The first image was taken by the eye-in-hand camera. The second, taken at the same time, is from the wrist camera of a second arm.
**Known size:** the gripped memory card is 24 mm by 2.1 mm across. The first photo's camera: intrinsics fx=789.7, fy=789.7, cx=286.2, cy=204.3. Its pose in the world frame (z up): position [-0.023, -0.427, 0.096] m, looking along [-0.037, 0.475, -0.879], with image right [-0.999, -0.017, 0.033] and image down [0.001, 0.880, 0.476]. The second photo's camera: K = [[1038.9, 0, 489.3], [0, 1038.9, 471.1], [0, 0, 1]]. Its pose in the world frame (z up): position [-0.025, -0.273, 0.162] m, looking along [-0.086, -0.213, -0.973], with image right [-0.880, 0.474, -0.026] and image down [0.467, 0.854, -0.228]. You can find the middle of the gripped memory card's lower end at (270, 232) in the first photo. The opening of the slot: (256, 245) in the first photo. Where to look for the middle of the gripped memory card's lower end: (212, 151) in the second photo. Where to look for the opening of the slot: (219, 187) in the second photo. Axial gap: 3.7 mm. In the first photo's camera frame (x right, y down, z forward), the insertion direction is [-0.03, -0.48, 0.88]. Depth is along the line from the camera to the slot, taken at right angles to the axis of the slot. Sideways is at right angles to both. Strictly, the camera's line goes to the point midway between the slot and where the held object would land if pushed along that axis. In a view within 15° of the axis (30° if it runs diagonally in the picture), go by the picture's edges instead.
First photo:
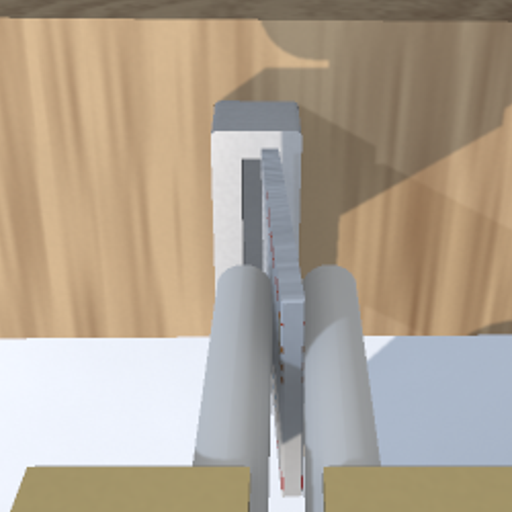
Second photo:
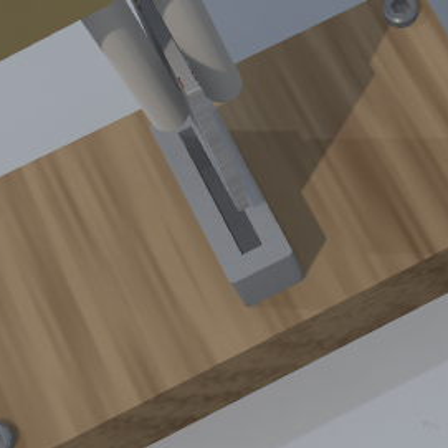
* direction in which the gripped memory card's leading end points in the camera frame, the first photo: [-0.08, -0.48, 0.88]
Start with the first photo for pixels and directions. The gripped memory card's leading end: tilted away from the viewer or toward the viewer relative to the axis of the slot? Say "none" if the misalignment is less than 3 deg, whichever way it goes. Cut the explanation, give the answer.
none
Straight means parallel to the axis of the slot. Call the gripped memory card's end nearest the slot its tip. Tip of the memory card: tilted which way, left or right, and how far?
3° to the left
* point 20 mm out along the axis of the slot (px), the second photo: (182, 121)
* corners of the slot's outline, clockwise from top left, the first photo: (241, 159), (271, 159), (269, 322), (243, 322)
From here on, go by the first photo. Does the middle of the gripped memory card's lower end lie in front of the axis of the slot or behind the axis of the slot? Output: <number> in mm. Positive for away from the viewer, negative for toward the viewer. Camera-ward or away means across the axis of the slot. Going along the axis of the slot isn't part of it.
-4.1
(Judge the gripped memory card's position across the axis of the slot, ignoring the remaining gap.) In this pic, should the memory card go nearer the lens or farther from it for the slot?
Farther
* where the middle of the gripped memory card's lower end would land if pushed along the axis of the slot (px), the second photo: (219, 163)
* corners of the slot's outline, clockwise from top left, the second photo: (177, 132), (198, 122), (262, 244), (241, 255)
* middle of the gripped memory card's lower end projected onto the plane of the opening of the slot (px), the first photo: (270, 218)
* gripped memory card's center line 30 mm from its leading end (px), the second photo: (160, 31)
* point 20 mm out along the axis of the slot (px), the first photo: (256, 337)
